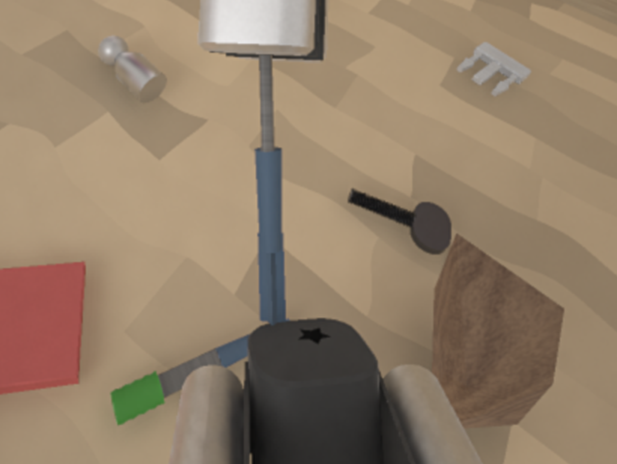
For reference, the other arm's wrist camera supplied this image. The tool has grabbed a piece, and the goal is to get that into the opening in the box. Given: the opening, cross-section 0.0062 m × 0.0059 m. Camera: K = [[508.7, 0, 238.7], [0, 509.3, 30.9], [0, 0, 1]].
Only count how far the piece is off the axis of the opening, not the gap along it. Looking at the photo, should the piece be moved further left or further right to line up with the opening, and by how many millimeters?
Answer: Further right, 7.2 mm
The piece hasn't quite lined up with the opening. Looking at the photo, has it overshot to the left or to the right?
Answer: It has overshot to the left.
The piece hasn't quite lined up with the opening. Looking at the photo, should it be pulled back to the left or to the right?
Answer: It should be pulled back to the right.
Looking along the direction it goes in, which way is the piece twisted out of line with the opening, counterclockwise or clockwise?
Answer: It's twisted 13° clockwise out of line.
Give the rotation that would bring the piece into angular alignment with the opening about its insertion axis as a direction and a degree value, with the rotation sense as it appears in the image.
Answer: anticlockwise 13 deg
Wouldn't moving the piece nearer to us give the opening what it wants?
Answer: Yes
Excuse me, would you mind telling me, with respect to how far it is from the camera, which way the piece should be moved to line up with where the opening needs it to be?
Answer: Nearer the camera
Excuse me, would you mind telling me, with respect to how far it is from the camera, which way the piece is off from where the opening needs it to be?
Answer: Too far from the camera
